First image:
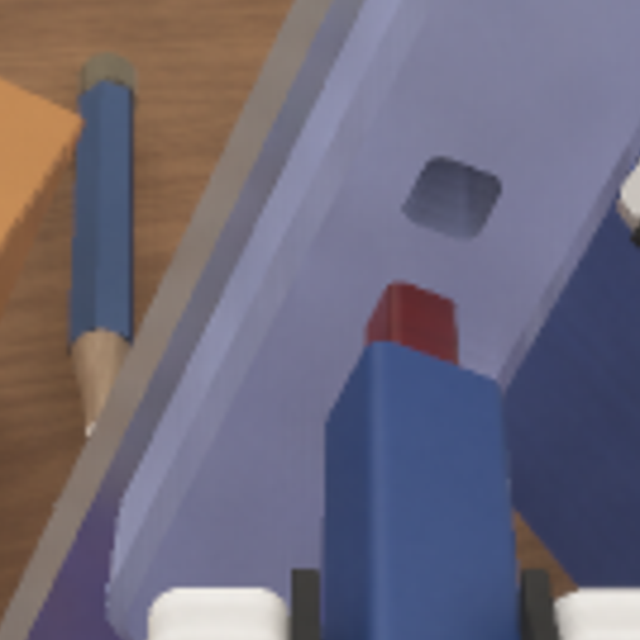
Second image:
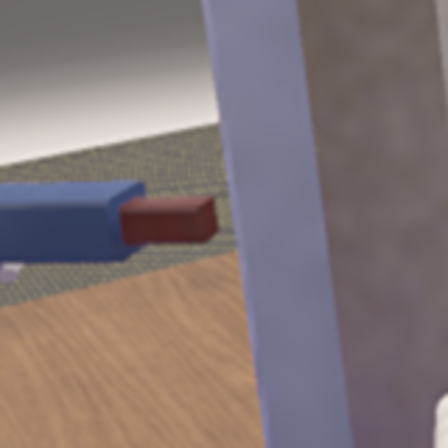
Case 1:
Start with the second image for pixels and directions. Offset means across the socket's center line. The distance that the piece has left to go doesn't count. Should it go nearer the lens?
Yes
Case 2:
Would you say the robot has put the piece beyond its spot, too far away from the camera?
Yes
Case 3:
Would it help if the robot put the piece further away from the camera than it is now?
No
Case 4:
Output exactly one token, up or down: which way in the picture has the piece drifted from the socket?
down
